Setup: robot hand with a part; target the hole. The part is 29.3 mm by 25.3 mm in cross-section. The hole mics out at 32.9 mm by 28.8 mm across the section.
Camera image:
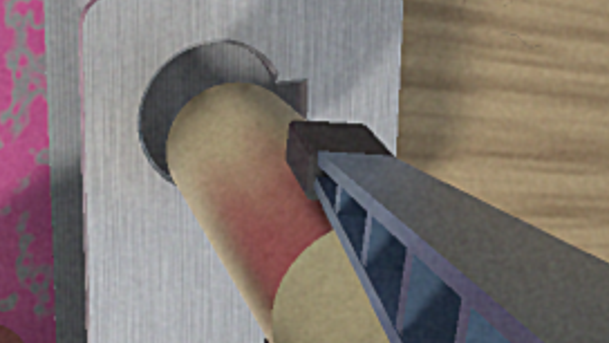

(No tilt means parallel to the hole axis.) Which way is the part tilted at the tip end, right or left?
Right
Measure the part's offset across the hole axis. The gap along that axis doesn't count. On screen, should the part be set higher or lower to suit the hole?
higher
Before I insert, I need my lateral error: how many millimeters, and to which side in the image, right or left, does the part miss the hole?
0.9 mm, right
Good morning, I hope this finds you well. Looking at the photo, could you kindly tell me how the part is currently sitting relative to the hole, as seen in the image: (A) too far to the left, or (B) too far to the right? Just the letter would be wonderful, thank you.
B
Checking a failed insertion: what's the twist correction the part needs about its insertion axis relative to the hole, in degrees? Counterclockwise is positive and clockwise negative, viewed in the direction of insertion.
5°
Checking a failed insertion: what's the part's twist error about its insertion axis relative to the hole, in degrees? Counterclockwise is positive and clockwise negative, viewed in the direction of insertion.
-5°
